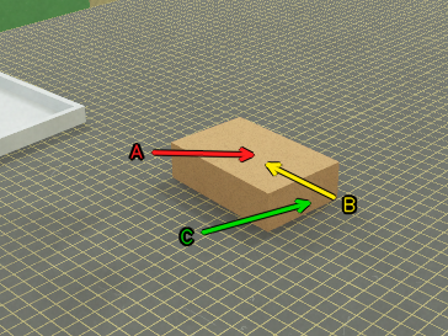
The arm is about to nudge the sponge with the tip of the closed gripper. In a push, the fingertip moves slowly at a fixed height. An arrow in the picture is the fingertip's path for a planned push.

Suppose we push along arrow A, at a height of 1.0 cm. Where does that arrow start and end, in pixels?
From (154, 152) to (251, 154)

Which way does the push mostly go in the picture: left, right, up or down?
right

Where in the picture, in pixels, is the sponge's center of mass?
(252, 169)

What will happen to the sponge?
It slides, and turns clockwise by about 20° (seen from above).
